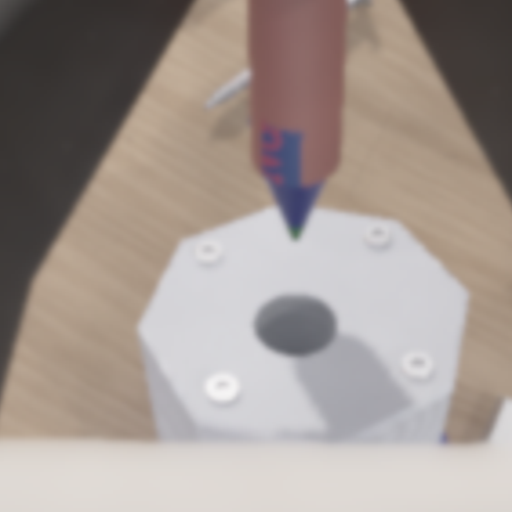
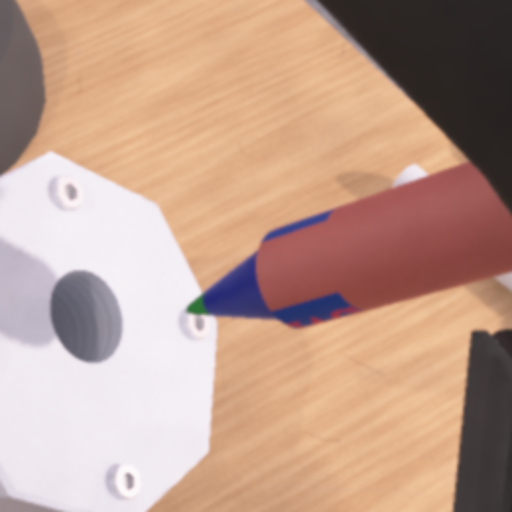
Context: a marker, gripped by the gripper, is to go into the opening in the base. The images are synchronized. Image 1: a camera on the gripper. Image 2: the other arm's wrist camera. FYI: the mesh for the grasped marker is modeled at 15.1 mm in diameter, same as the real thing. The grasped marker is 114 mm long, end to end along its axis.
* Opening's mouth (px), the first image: (295, 324)
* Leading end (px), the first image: (295, 239)
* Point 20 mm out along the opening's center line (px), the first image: (296, 258)
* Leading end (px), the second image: (189, 309)
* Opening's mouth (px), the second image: (87, 316)
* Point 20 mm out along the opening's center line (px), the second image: (170, 289)
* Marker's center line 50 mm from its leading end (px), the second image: (461, 225)
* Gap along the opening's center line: 20.3 mm
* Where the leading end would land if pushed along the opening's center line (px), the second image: (104, 335)
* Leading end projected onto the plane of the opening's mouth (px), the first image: (294, 306)
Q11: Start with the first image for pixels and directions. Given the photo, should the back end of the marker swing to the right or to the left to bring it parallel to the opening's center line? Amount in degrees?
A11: 0 deg
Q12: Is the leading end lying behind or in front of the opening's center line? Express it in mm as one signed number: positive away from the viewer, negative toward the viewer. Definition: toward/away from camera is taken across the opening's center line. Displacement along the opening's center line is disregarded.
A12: 4.6
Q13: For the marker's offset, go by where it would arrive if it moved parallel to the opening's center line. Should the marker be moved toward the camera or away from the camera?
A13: toward the camera
